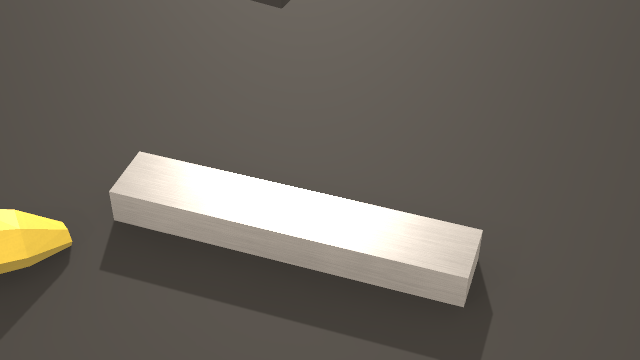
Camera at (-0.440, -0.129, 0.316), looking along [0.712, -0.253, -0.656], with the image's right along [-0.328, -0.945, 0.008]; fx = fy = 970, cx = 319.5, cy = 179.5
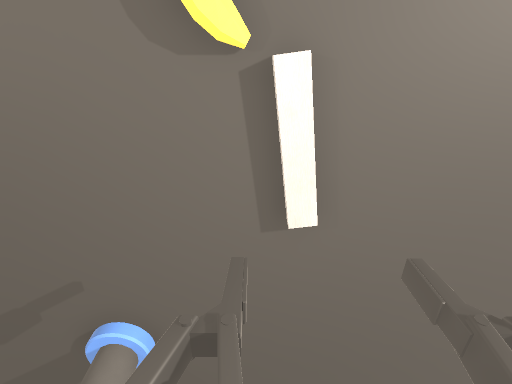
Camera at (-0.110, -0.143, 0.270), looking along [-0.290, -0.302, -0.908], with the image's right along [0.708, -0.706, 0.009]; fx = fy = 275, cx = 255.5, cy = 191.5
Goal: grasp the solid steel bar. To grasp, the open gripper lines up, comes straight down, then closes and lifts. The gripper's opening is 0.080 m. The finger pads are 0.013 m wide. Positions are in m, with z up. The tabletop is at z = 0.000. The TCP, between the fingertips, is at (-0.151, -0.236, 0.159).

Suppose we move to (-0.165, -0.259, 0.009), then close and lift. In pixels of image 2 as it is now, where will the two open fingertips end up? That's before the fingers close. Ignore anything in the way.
(256, 191) and (333, 192)

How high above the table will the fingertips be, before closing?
0.009 m

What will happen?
It swings in the fingers, since they grip too far from its center of mass.
